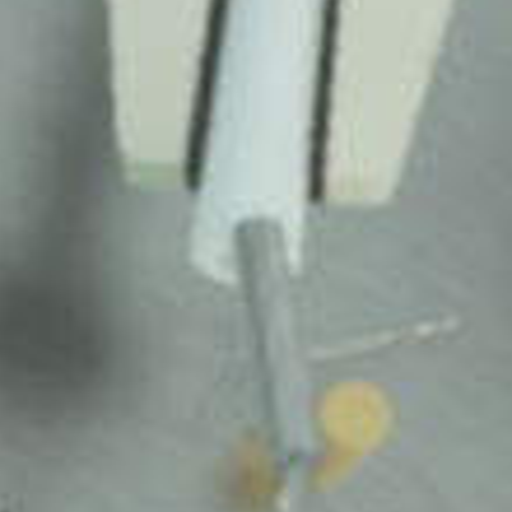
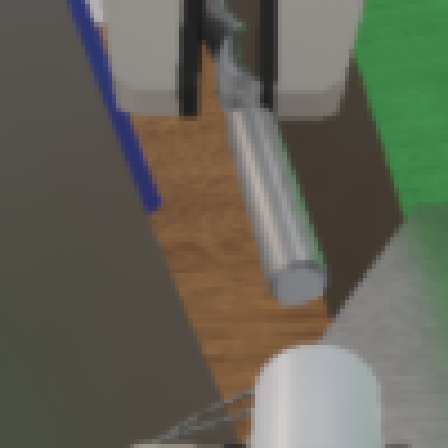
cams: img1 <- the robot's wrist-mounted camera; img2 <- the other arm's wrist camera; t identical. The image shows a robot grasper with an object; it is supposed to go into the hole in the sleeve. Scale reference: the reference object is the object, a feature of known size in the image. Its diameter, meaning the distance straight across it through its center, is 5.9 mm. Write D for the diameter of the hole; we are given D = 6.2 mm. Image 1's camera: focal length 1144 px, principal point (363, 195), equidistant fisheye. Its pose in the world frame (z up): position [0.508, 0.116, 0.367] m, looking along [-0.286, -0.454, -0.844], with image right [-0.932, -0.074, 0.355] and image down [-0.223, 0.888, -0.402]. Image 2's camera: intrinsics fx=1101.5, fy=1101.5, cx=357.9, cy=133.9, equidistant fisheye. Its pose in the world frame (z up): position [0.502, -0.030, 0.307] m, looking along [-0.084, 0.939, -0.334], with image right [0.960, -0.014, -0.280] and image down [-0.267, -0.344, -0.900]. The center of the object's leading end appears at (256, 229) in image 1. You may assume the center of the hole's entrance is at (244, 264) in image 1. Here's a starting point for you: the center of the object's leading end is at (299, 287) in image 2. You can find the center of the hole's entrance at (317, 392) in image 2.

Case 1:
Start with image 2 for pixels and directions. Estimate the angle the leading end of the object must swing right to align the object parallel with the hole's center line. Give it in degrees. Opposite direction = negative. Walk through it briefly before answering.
Leading end at (299, 287)
50 mm back along its center line: (223, 34)
If it were straight, that would be at (307, 102)
The difference has a component of 84.0 px left
At about 7.32 px/mm, that's 84.0 / 7.32 = 11.5 mm
Its back end leans asin(11.5 / 50) = 13° that way, so its leading end points right
Answer: -13
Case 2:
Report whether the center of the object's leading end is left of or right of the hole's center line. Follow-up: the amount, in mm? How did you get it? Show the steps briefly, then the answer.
Leading end at (299, 287), hole at (317, 392)
Gap along the axis ≈ 1.4 mm
Pushed straight in, it lands at (299, 294)
Its miss has a component of 20.1 px left
Scale that way ≈ 10.08 px/mm
Offset = 20.1 / 10.08 = 2.0 mm
Answer: Left, 2.0 mm
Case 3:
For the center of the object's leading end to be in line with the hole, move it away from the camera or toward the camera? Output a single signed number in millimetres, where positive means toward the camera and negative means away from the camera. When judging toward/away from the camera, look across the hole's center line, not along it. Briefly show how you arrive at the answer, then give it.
Image 2: leading end at (299, 287), hole at (317, 392)
Image 1: leading end at (256, 229), hole at (244, 264)
Let g be the gap along the axis, d the offset away from image 2's camera, and s the offset to the right in image 2
s ≈ -2.0 mm
In image 2 it looks 10.3 mm out along the axis: 0.59 g - 0.81 d - 0.01 s = 10.3
In image 1 it looks -3.9 mm out along the axis: 0.9 g + 0.43 d + 0.04 s = -3.9
Solving: g = 1.3 mm, d = -11.7 mm
Answer: -11.7
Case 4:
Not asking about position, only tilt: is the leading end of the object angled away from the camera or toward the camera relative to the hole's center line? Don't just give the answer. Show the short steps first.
Leading end at (299, 287)
50 mm back along its center line: (223, 34)
If it were straight, that would be at (307, 102)
The difference has a component of 72.0 px toward the camera
At about 6.92 px/mm, that's 72.0 / 6.92 = 10.4 mm
Its back end leans asin(10.4 / 50) = 12° that way, so its leading end points away from the camera
Answer: Away
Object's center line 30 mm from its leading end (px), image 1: (299, 478)
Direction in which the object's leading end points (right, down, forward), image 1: [-0.18, -0.74, 0.65]
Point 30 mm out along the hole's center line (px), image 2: (318, 251)
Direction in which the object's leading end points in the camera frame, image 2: [0.25, 0.57, -0.79]
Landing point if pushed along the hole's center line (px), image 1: (257, 217)
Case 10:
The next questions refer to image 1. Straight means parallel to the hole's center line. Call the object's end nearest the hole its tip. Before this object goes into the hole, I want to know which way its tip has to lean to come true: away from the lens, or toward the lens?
Toward the lens
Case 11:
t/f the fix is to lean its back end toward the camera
false
